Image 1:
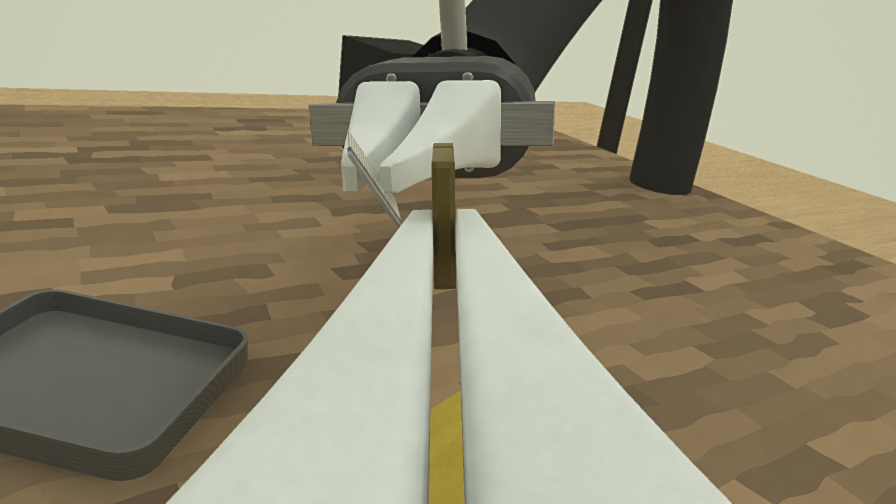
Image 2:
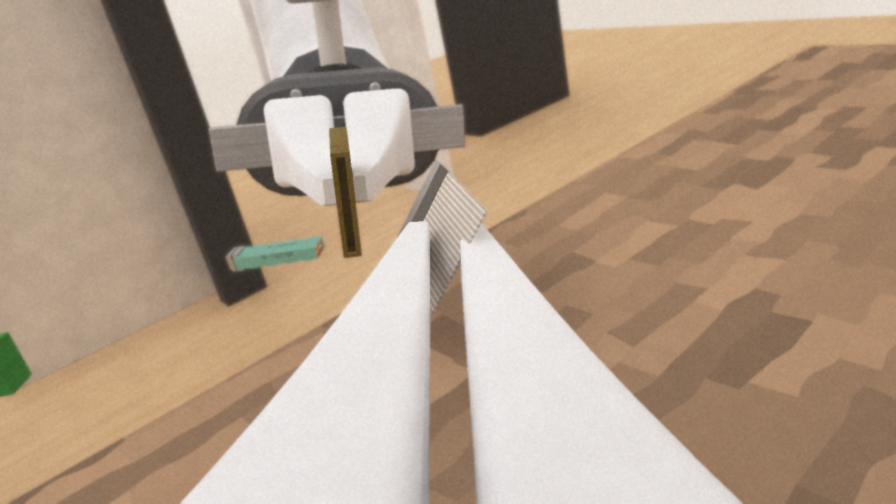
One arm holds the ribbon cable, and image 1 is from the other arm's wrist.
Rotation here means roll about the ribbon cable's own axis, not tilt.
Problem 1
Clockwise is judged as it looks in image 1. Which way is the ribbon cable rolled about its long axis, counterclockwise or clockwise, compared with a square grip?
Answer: counterclockwise
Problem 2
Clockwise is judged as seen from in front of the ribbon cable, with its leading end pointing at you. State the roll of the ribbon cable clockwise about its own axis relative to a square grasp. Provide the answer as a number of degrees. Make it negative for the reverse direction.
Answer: -30
